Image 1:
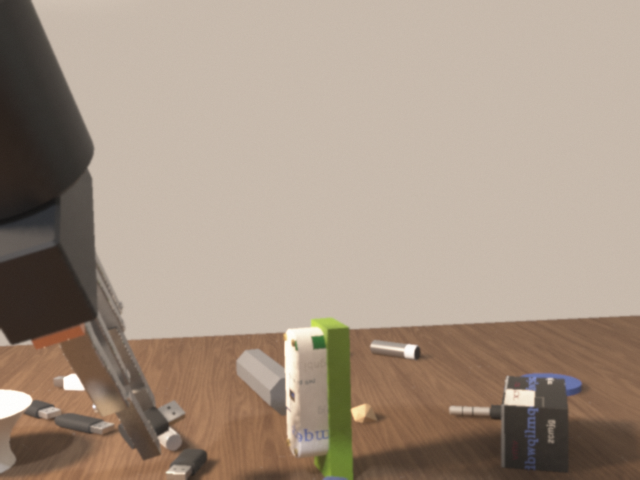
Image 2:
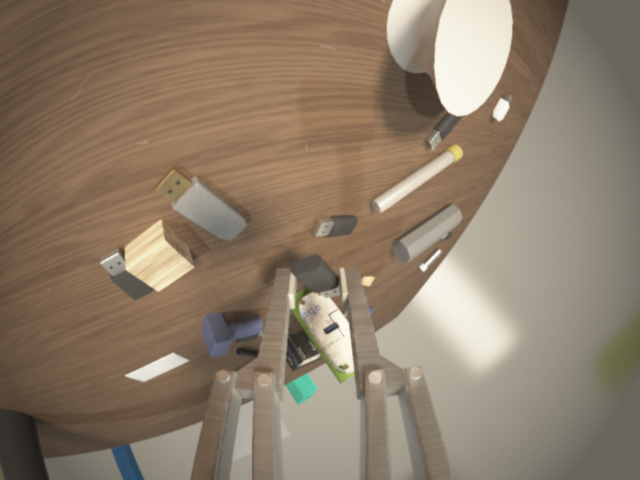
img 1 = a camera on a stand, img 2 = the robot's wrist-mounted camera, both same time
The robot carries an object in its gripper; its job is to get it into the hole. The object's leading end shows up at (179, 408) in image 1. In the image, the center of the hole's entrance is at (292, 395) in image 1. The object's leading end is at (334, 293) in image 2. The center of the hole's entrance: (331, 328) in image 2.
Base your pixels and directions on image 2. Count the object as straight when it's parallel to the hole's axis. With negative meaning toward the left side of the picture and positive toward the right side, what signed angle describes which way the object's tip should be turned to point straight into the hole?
-25.9°
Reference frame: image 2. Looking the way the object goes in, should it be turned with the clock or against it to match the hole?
Against it
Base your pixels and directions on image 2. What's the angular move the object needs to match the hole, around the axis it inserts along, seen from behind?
31.1 degrees counterclockwise
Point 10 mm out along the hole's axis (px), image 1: (275, 397)
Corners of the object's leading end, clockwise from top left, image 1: (174, 399), (185, 412), (185, 418), (174, 405)
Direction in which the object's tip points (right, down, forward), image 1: [0.75, -0.32, 0.58]
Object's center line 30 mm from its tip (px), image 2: (309, 269)
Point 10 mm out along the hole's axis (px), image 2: (331, 324)
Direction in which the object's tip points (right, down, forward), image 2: [0.45, 0.56, 0.70]
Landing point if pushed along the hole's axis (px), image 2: (331, 327)
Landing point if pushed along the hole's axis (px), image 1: (291, 396)
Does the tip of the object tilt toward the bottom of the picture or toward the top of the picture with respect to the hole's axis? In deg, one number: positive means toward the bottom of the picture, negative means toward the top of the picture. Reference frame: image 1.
-19.8
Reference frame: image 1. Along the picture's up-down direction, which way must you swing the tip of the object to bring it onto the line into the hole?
Downward
